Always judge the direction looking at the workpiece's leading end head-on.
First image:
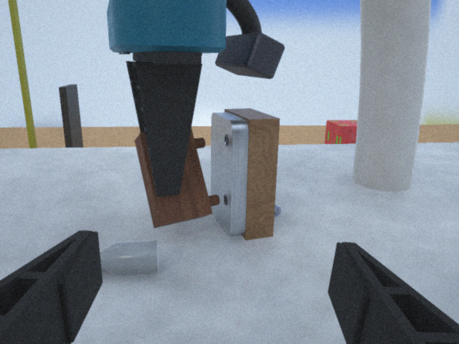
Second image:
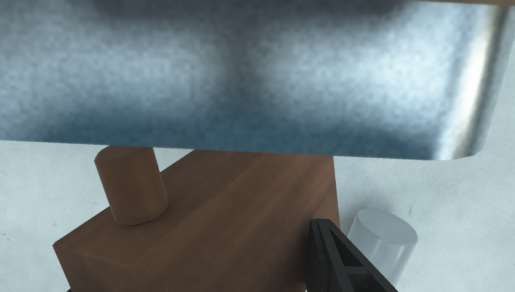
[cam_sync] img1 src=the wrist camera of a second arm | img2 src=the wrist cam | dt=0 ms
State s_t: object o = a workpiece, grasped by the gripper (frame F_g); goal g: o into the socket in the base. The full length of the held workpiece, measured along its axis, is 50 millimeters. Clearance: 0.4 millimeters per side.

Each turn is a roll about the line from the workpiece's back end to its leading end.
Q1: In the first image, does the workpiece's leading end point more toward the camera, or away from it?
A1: Away

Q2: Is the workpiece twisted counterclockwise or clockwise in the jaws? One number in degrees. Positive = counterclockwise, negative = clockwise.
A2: -30
